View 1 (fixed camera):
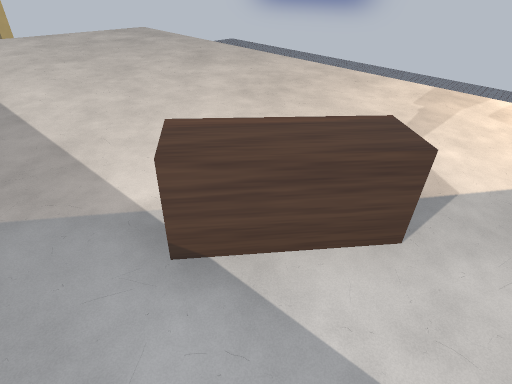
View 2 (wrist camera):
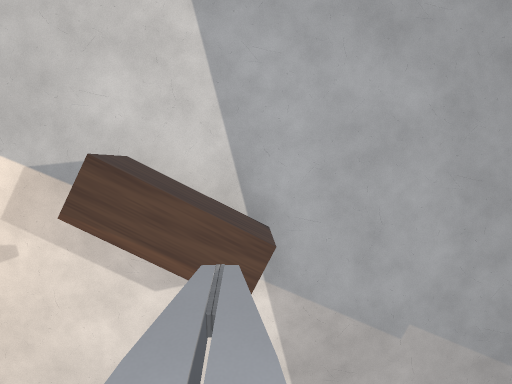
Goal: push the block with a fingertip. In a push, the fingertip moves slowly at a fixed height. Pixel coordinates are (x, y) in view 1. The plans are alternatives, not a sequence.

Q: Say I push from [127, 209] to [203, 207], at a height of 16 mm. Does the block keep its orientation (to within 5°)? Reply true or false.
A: true

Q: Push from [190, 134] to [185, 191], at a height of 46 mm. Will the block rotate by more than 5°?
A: Yes

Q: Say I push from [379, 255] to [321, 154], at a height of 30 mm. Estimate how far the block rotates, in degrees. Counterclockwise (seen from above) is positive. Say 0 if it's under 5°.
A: 52

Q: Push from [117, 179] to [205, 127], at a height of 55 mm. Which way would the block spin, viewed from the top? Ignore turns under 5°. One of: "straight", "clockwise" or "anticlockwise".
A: clockwise

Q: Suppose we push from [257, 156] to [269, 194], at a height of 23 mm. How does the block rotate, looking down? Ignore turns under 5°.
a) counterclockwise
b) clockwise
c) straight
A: a

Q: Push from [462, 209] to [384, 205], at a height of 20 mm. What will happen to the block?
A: It slides along with almost no turn.
